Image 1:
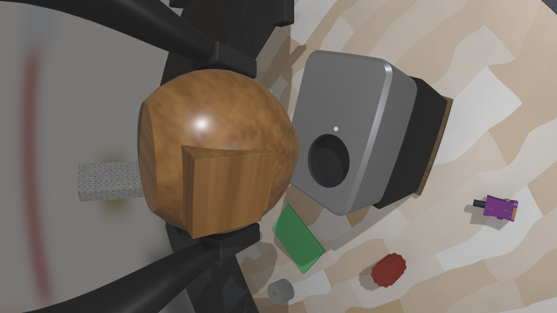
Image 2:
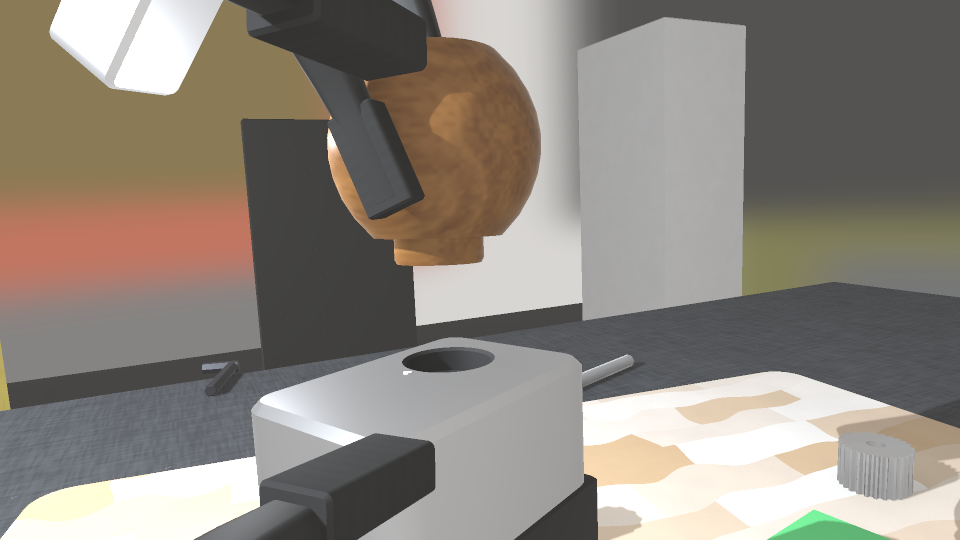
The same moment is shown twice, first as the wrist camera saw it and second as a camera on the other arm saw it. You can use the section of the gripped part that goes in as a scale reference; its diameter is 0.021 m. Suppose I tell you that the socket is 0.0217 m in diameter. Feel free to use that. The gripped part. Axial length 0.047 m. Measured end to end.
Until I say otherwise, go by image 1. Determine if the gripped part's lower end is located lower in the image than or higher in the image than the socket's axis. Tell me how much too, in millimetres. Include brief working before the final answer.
Leading end at (280, 146), socket at (327, 160)
Gap along the axis ≈ 25.2 mm
Pushed straight in, it lands at (324, 146)
Its miss has a component of 14.8 px toward the top of the picture
Scale that way ≈ 2.32 px/mm
Offset = 14.8 / 2.32 = 6.4 mm
Final answer: higher, 6.4 mm
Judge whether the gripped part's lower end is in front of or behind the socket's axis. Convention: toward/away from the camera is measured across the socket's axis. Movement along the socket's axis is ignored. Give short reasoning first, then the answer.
Image 1: leading end at (280, 146), socket at (327, 160)
Image 2: leading end at (439, 262), socket at (448, 358)
Let g be the gap along the axis, d the offset away from image 1's camera, and s the offset downward in image 1
s ≈ -6.4 mm
In image 1 it looks 16.5 mm out along the axis: 0.63 g + 0.78 d + 0.04 s = 16.5
In image 2 it looks 22.6 mm out along the axis: 0.96 g - 0.09 d + 0.25 s = 22.6
Solving: g = 25.3 mm, d = 1.0 mm
Final answer: behind
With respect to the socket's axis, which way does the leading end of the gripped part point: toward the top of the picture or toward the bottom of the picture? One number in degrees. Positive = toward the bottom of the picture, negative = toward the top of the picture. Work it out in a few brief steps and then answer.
Leading end at (280, 146)
30 mm back along its center line: (202, 152)
If it were straight, that would be at (202, 147)
The difference has a component of 5.2 px toward the bottom of the picture
At about 3.4 px/mm, that's 5.2 / 3.4 = 1.5 mm
Its back end leans asin(1.5 / 30) = 3° that way, so its leading end points toward the top of the picture
Final answer: -3
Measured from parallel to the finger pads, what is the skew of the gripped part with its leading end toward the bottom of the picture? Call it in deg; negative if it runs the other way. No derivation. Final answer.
-3
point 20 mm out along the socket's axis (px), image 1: (293, 163)
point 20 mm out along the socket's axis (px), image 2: (444, 280)
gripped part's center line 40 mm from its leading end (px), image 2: (433, 88)
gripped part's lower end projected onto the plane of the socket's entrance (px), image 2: (444, 366)
